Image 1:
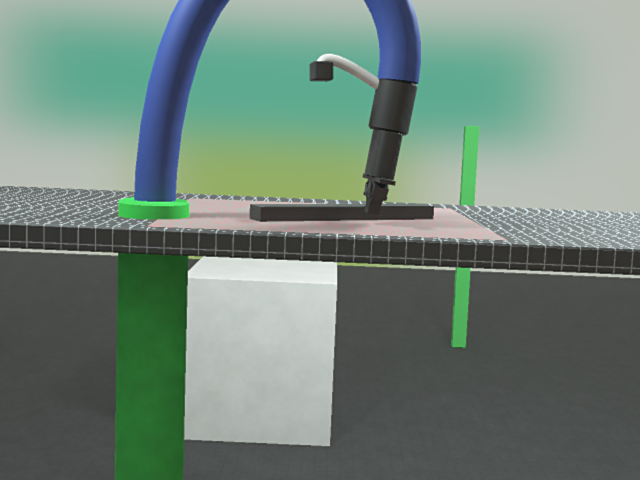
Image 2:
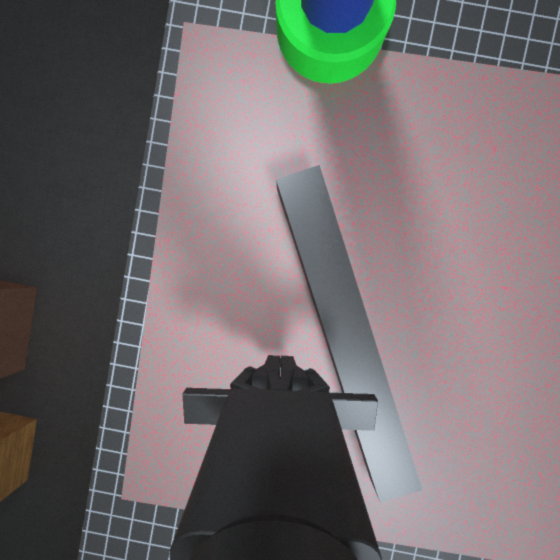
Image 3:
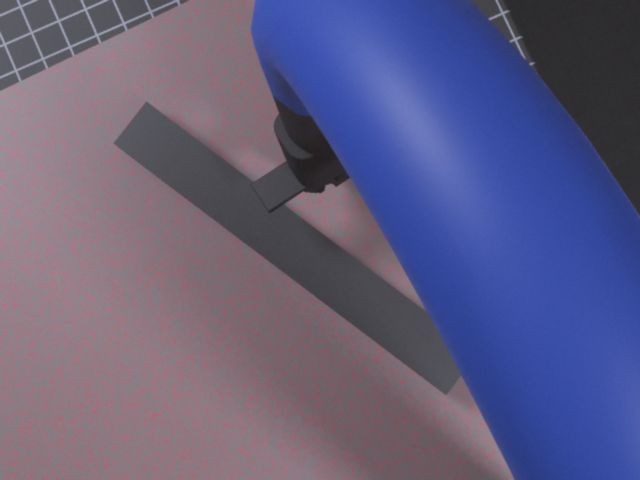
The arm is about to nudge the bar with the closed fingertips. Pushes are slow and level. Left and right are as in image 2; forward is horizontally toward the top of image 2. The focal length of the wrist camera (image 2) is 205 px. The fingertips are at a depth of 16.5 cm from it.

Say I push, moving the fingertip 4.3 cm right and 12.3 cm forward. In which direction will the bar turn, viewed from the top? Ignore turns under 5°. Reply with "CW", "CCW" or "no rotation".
CW

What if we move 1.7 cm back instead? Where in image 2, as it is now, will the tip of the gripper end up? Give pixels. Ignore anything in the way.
(280, 385)

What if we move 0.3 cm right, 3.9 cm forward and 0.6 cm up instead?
(284, 317)
